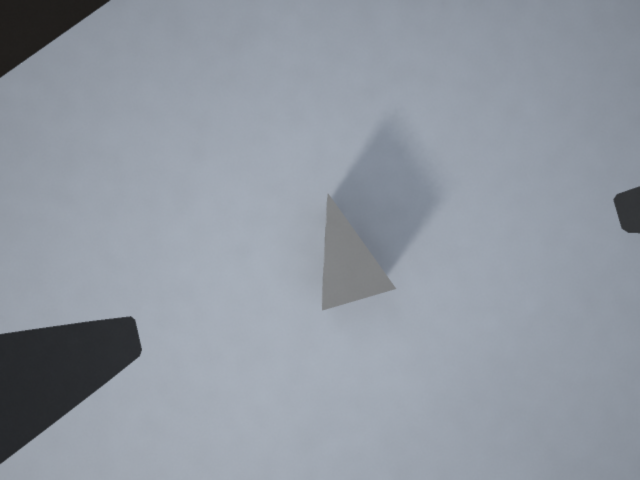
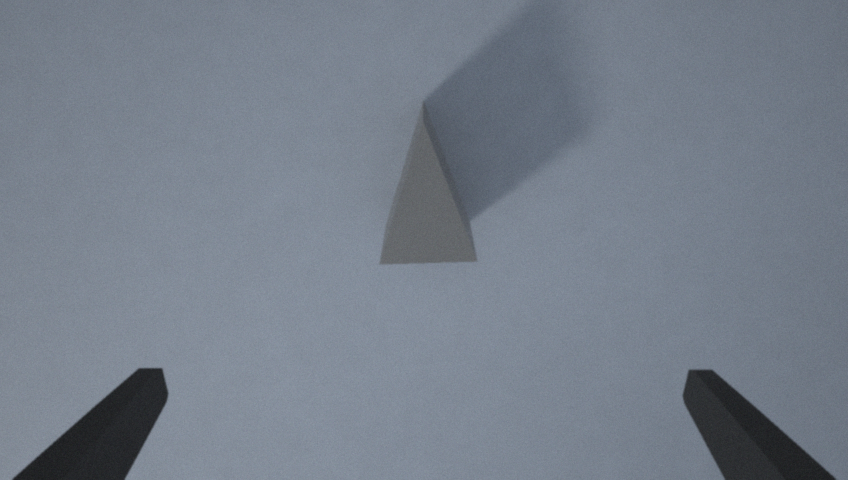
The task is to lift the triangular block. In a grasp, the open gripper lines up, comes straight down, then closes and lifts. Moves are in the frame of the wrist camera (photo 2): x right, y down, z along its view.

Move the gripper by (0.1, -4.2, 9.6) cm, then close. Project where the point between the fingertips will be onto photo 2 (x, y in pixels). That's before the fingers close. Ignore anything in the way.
(426, 206)

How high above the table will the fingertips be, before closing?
2.0 cm

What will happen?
It's held firmly, and lifts cleanly.

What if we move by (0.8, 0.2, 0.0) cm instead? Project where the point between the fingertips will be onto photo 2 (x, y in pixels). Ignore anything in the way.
(464, 390)

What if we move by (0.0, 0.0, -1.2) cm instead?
(425, 399)

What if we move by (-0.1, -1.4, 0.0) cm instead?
(418, 313)
